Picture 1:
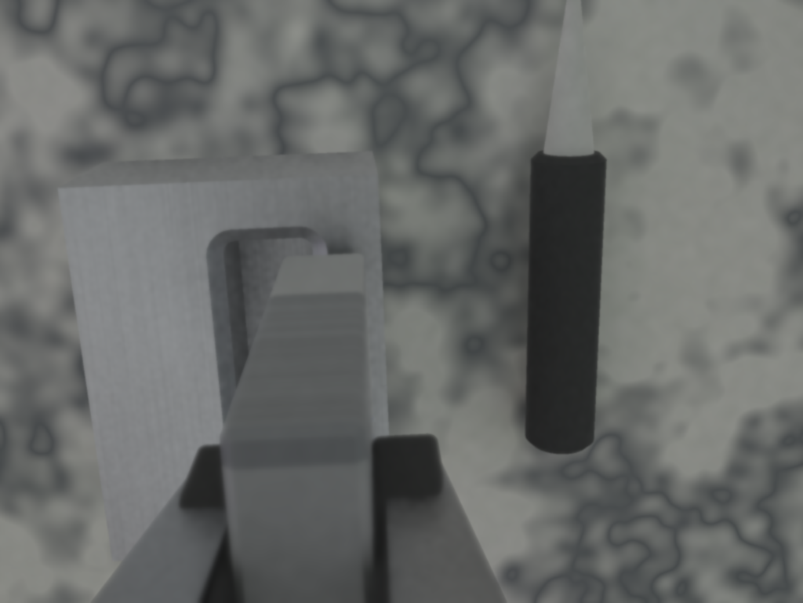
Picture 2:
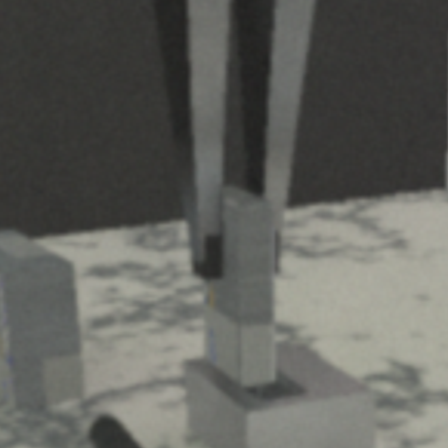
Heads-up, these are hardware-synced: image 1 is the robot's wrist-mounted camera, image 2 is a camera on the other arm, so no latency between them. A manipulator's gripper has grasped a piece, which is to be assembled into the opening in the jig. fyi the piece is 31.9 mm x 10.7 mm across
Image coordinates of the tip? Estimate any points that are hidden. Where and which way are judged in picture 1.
[330, 369]
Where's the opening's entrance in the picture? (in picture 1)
[275, 360]
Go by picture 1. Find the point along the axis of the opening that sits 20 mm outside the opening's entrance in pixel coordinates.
[263, 420]
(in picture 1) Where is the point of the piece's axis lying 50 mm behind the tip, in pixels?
[308, 590]
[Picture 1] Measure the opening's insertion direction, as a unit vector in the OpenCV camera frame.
[-0.07, -0.29, 0.95]
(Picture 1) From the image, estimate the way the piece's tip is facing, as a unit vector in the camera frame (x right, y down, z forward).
[-0.05, -0.29, 0.96]
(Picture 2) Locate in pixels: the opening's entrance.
[262, 379]
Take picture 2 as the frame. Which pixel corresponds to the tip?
[238, 370]
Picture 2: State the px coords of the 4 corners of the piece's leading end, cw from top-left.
[206, 358], [234, 354], [271, 383], [242, 387]
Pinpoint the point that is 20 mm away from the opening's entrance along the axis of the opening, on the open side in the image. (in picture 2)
[260, 316]
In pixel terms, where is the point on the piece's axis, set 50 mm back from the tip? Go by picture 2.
[236, 206]
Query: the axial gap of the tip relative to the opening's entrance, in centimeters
0.40 cm
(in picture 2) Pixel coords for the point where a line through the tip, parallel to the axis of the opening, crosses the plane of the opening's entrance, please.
[238, 382]
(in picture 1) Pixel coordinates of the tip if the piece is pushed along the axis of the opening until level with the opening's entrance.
[331, 359]
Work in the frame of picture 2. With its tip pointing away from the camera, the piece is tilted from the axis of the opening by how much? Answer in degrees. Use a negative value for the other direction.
-0.3
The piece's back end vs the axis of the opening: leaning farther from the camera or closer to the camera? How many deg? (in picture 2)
Farther, 0.3°
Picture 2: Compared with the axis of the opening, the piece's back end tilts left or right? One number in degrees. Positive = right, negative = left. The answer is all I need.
1.4
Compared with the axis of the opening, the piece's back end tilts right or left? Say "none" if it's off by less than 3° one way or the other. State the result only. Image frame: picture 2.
none
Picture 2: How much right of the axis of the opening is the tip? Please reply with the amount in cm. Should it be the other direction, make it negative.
-0.72
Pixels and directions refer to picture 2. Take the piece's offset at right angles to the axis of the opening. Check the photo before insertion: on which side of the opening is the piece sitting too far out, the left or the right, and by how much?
The left, 7.2 mm
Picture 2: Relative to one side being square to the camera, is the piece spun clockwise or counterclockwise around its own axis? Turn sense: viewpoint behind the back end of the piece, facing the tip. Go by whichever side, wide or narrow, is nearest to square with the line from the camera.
Counterclockwise
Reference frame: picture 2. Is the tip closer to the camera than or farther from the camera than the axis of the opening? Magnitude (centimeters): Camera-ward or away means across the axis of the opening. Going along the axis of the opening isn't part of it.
Closer, 0.25 cm
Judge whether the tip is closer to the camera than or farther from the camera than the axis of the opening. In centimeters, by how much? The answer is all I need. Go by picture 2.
Closer, 0.25 cm
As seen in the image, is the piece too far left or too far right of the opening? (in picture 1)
Too far right
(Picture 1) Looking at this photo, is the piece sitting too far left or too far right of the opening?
It's sitting too far right.
